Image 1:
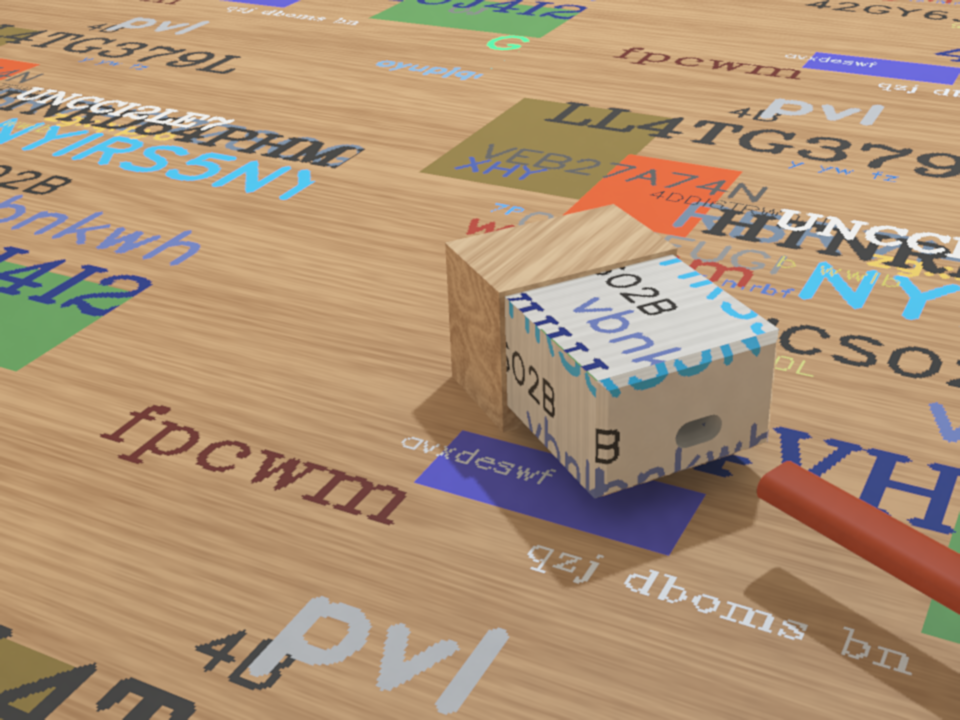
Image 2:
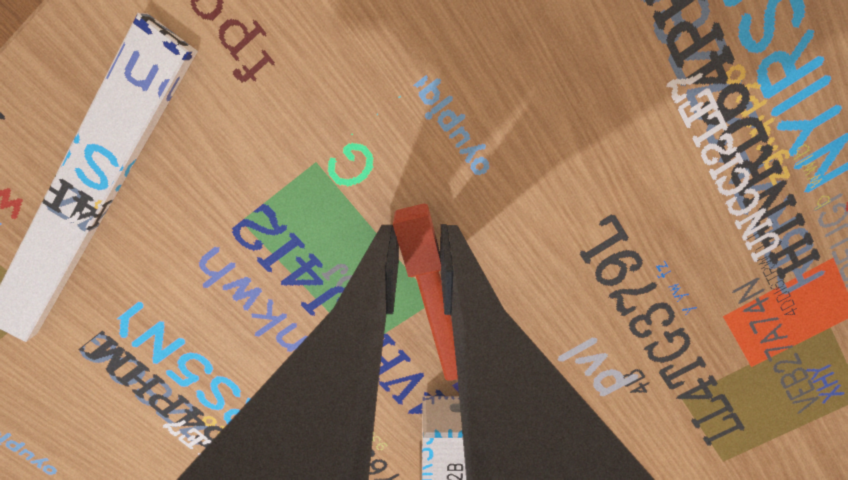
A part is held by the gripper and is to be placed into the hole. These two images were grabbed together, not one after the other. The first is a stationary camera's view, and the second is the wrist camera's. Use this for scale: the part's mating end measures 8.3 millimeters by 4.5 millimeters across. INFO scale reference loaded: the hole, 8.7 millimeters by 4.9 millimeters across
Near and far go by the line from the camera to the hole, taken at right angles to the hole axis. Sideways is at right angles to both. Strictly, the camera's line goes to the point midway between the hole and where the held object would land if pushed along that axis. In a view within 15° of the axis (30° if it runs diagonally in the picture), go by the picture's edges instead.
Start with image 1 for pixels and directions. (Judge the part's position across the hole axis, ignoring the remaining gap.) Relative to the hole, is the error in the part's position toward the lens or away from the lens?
Away from the lens

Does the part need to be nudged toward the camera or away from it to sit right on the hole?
Toward it

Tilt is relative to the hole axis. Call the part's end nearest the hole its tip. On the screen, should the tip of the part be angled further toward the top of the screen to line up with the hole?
Yes

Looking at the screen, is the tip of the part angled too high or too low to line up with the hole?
Too low

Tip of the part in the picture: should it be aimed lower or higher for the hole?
higher

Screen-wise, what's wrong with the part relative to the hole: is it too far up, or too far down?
It's too far up on the screen.

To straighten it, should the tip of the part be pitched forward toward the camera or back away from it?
The tip should be pitched back away from the camera.

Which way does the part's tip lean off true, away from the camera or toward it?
Toward
